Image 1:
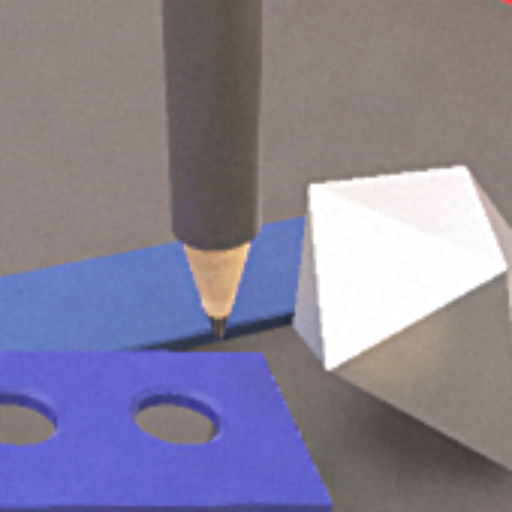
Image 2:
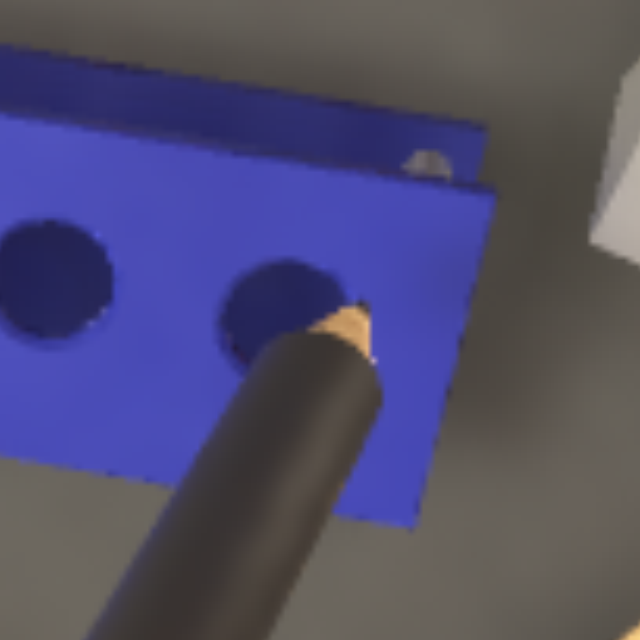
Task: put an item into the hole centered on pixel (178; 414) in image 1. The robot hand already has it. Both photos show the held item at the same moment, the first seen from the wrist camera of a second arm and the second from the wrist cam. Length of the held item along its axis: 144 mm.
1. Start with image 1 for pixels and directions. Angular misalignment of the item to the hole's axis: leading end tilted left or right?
Right
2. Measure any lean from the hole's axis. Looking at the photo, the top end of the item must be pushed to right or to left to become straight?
right
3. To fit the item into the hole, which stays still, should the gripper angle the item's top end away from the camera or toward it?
Angle the top end 8 degrees away from the camera.
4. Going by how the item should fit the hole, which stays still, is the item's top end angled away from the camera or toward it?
The top end is angled 8 degrees toward the camera.
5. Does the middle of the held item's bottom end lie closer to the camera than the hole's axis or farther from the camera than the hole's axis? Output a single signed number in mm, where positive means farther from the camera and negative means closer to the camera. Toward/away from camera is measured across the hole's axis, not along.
9
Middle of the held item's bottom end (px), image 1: (218, 335)
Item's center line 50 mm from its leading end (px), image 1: (212, 45)
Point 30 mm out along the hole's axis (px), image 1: (210, 244)
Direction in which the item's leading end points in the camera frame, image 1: [0.11, 0.75, 0.65]
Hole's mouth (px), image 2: (287, 324)
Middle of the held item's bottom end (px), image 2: (362, 305)
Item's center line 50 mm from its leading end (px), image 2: (236, 534)
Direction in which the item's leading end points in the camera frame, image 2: [0.36, -0.49, 0.79]
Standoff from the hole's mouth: 10 mm
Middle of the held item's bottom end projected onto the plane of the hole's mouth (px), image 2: (362, 271)
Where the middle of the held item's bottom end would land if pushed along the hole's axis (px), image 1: (208, 387)
